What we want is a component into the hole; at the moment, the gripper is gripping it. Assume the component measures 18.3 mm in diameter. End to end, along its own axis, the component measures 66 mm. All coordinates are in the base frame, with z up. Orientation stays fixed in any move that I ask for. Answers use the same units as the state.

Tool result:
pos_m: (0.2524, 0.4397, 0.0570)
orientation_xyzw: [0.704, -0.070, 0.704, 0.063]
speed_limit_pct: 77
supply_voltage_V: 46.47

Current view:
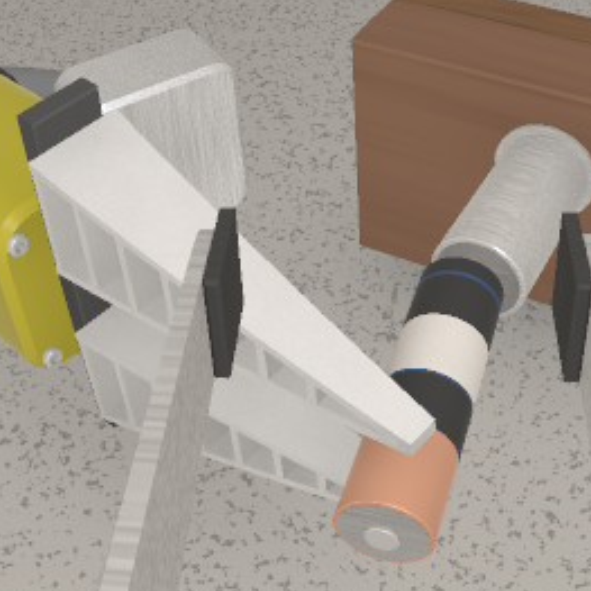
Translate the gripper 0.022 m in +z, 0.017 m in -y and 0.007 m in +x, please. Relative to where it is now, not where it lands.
(0.0070, -0.0170, 0.0220)
